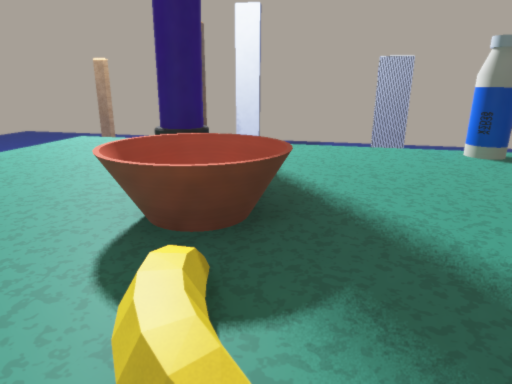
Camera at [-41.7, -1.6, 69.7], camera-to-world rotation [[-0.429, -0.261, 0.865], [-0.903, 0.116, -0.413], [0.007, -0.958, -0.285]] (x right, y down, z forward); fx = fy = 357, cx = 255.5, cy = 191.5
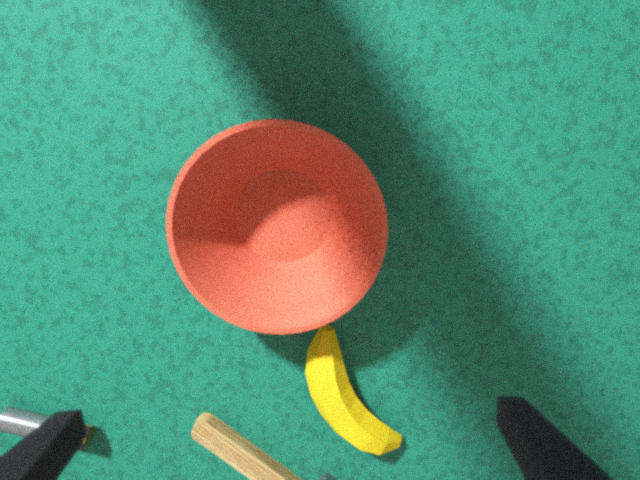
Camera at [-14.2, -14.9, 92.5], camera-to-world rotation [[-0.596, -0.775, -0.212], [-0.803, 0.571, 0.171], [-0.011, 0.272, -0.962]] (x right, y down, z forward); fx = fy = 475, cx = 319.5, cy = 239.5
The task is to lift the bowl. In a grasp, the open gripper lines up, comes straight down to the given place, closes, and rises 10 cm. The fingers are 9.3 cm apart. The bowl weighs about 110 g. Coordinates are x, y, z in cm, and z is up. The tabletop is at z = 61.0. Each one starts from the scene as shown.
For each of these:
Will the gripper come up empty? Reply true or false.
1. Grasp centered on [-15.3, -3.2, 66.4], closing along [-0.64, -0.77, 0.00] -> true
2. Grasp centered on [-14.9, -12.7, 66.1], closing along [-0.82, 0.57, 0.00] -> true
